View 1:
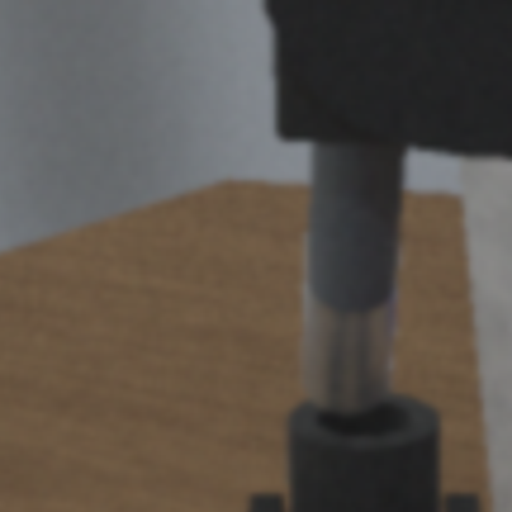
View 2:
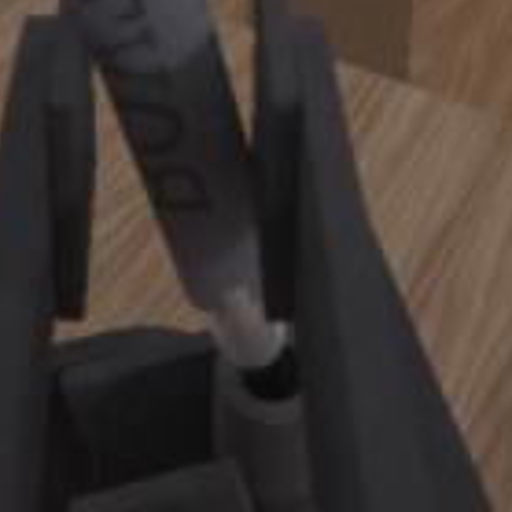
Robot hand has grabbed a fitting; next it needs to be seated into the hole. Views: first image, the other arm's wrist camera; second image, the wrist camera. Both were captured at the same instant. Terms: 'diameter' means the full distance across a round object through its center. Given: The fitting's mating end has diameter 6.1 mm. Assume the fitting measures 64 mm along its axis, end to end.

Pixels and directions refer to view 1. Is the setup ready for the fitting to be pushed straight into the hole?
No. Tilt the fitting's tail end 3° left and 14° away from the camera, pivoting on its tip. Move the fitting 0.0012 m right and 0.0013 m away from the camera. Then guide it straight in.
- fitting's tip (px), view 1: (345, 391)
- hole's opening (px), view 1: (363, 417)
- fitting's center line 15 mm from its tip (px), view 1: (356, 191)
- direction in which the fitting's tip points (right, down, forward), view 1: [-0.05, 0.93, 0.36]
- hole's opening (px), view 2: (270, 369)
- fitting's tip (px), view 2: (254, 340)
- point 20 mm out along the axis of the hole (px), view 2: (276, 208)
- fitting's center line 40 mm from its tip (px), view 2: (152, 35)
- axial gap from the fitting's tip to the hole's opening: 0.0024 m
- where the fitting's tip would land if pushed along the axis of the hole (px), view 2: (254, 358)
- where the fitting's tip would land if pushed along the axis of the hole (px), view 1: (345, 425)
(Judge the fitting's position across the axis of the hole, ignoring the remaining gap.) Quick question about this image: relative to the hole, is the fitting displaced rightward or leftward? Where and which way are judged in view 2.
It's displaced leftward.
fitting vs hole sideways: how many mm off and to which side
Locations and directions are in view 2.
1.6 mm, left
